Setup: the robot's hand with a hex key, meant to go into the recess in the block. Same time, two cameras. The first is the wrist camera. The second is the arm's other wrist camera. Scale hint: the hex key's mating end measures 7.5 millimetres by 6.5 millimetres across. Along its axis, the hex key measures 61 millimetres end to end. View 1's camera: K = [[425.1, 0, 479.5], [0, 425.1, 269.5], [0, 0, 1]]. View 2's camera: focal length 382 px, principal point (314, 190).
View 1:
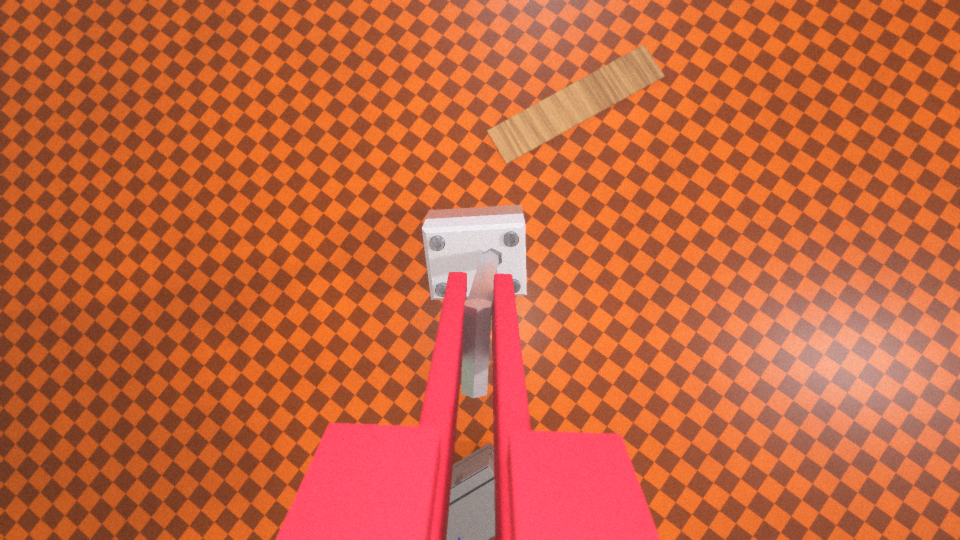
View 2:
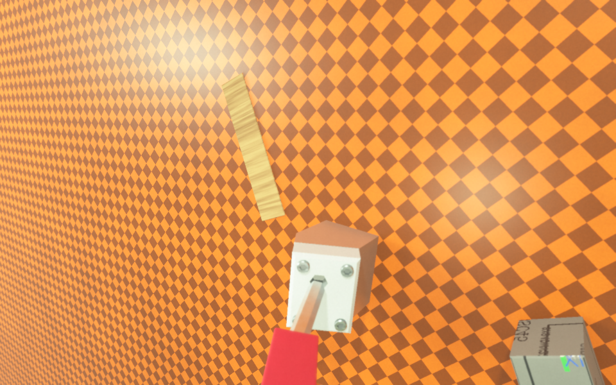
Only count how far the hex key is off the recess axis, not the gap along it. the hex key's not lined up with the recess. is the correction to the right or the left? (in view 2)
to the right
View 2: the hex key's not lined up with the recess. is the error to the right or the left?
to the left
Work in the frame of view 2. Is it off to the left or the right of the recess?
left
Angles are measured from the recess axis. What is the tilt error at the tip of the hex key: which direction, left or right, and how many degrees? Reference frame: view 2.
Right, 10°
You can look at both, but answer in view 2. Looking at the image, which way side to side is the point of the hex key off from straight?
Right
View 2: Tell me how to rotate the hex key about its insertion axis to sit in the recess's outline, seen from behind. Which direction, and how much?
Counterclockwise, 6 degrees
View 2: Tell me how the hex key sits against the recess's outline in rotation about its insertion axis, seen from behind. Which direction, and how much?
Clockwise, 6 degrees
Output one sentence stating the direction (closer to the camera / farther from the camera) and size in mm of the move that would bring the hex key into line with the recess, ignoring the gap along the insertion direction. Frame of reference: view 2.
Move it 0.9 mm closer to the camera.
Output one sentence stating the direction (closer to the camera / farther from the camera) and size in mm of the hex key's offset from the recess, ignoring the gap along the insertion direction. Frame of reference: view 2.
The hex key is 0.9 mm farther from the camera.
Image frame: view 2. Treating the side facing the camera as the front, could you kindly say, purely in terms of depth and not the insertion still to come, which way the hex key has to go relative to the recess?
Toward the front
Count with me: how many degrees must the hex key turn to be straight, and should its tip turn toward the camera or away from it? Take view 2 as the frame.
2 degrees, away from the camera.
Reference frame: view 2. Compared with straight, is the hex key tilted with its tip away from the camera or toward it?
It's tilted with its tip toward the camera.
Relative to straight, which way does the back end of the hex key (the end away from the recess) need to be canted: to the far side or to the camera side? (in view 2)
Camera side
